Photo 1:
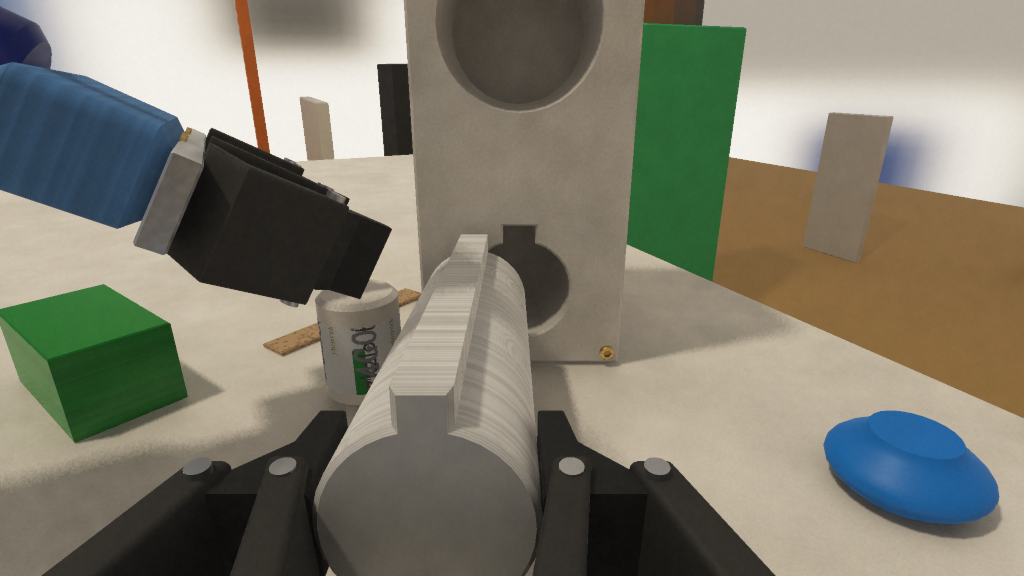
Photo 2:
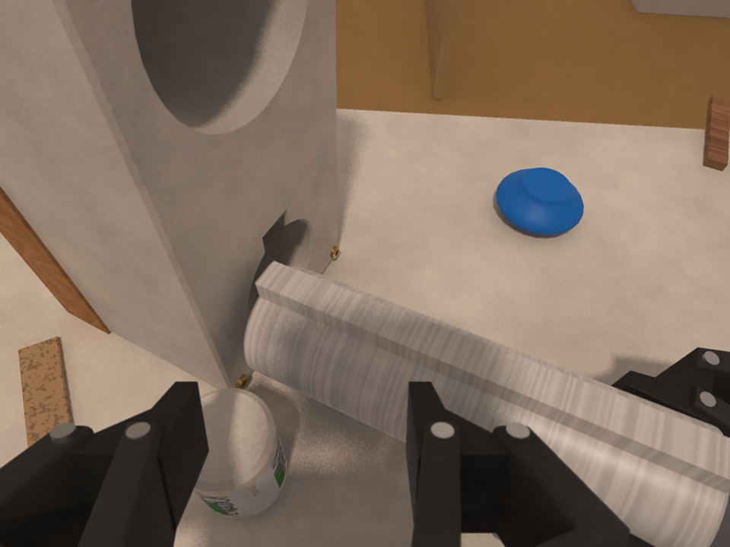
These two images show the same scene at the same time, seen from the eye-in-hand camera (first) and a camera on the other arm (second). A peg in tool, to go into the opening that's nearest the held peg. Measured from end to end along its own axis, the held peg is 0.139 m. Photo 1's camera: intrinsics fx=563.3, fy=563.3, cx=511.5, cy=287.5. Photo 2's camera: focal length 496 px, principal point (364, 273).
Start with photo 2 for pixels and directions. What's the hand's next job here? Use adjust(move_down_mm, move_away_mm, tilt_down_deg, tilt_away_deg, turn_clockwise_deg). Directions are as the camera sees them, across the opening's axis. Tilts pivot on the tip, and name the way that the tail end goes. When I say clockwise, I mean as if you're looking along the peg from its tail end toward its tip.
adjust(-15.9, 8.2, 2, 5, 0)

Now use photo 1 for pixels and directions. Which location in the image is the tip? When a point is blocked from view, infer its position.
(475, 298)

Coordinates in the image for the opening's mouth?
(518, 290)

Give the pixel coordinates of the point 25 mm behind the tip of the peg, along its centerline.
(471, 318)

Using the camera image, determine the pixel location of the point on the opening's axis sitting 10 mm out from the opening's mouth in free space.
(519, 299)

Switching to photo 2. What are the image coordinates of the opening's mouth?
(283, 273)

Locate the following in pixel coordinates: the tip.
(276, 317)

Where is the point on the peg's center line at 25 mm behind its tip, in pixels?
(336, 342)

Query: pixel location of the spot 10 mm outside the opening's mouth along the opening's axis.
(305, 283)

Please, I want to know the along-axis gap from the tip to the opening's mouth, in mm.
9 mm

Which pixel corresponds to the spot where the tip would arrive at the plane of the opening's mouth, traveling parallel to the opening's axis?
(256, 307)

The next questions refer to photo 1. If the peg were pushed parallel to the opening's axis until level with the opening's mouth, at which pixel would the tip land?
(476, 290)
